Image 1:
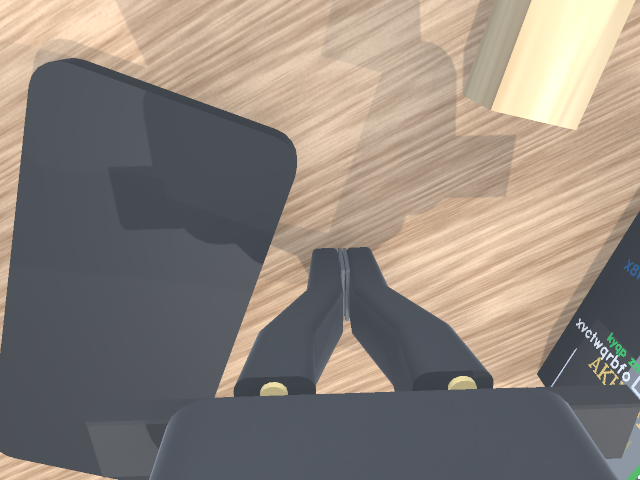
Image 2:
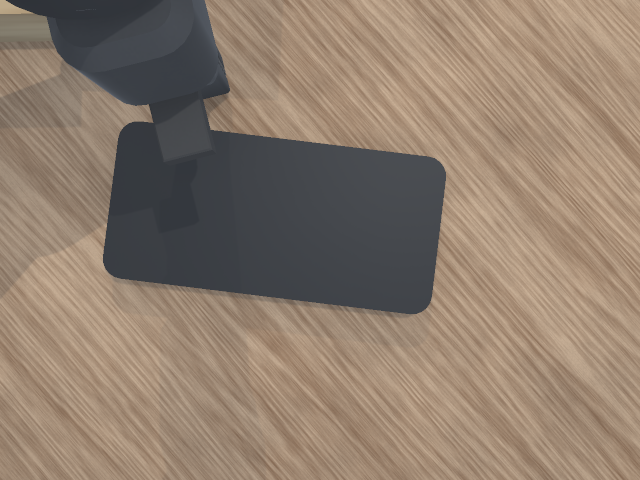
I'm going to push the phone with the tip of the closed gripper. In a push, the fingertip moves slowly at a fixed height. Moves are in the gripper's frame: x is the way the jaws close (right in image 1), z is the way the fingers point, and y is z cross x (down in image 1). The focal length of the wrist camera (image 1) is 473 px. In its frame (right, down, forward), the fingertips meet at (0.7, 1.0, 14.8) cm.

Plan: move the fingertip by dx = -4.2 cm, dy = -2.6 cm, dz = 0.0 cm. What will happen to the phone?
It slides, and turns counterclockwise by about 20° (seen from above).

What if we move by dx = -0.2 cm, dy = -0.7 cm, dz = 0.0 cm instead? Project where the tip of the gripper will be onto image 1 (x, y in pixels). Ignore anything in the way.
(334, 251)

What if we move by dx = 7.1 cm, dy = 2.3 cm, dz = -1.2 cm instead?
(568, 347)

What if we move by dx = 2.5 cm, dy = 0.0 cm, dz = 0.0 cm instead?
(421, 270)

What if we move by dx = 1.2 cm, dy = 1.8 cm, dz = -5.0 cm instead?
(407, 444)
